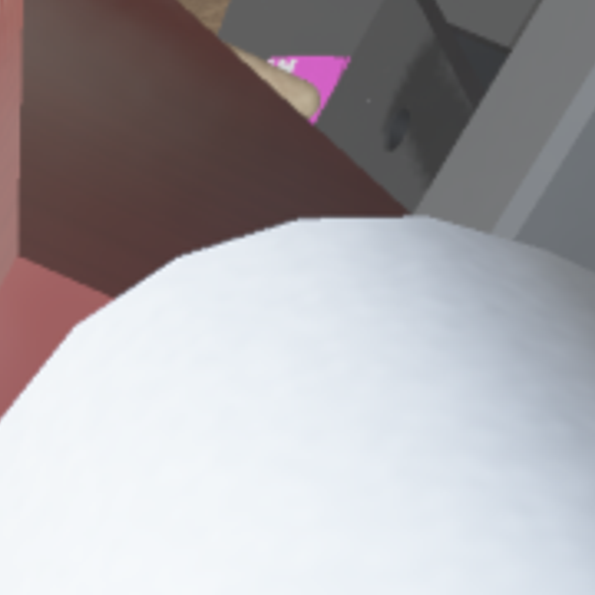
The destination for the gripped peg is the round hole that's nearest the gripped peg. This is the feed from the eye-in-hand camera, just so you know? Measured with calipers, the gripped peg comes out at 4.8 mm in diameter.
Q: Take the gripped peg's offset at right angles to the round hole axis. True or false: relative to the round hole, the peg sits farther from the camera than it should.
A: True
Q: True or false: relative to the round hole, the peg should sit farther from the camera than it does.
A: False
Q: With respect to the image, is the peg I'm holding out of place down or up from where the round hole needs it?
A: down
